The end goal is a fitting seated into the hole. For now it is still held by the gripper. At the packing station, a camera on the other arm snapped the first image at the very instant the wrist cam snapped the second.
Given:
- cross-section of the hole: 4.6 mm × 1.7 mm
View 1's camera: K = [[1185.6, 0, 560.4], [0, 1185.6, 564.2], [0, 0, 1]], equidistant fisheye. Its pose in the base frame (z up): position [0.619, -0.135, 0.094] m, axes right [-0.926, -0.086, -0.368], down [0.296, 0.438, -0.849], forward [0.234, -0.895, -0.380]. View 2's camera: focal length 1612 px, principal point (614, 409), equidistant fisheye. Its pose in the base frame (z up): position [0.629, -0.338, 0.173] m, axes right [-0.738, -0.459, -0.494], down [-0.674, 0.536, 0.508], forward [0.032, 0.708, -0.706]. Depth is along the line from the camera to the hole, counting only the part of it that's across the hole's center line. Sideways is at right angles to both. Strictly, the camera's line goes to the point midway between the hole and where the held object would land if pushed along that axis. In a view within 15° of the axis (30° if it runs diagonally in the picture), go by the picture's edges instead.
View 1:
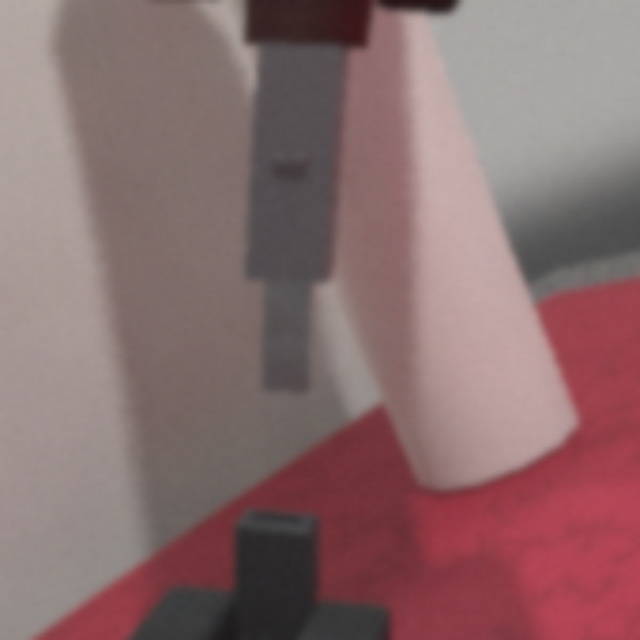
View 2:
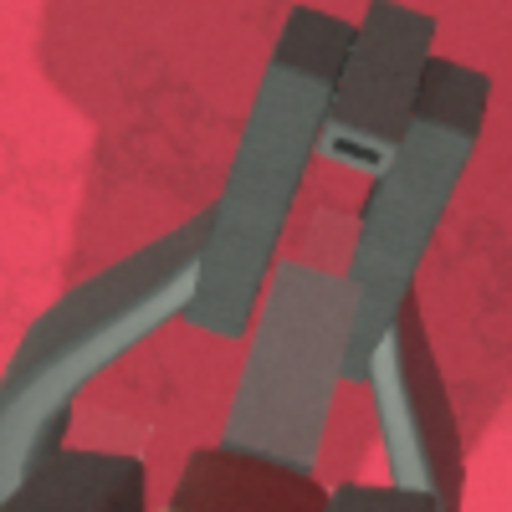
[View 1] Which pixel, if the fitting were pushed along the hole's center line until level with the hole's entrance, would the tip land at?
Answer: (282, 513)
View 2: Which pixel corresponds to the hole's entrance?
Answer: (357, 151)
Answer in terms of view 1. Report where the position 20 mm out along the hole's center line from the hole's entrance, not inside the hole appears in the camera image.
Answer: (284, 307)
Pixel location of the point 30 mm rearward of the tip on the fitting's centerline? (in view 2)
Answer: (264, 460)
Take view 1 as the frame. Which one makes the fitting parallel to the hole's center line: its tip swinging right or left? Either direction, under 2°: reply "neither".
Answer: neither
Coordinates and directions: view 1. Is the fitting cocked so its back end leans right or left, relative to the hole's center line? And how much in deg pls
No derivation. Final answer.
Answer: 0.0°
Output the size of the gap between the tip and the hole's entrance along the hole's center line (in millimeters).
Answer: 12.0 mm
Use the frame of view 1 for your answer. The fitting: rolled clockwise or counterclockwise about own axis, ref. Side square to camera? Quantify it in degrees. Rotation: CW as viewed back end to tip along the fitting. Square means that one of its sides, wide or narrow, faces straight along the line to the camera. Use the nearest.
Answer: Can't tell exactly from this view: somewhere between 25.0° clockwise and 12.0° counterclockwise. I'd look again from closer, or from another side.
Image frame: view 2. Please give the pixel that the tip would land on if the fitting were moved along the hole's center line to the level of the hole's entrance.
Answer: (362, 140)
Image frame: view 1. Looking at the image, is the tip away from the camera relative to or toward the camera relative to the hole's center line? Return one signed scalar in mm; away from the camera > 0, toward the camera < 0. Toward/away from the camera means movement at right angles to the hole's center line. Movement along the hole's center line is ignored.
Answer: 1.3
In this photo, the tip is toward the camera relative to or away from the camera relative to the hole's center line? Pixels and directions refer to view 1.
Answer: away
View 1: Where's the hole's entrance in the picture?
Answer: (277, 517)
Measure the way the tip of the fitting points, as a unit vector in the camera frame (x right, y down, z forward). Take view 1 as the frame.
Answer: [-0.10, 0.93, 0.35]
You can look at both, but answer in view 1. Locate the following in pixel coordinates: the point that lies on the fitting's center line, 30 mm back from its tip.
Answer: (303, 63)
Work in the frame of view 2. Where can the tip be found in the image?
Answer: (337, 218)
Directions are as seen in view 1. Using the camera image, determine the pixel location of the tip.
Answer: (285, 390)
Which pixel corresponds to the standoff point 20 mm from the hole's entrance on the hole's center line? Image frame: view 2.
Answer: (314, 285)
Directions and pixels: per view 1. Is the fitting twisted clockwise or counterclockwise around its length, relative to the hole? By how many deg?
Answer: Unclear from this view: somewhere between 25.0° clockwise and 8.0° counterclockwise. I'd look again from closer, or from another side.
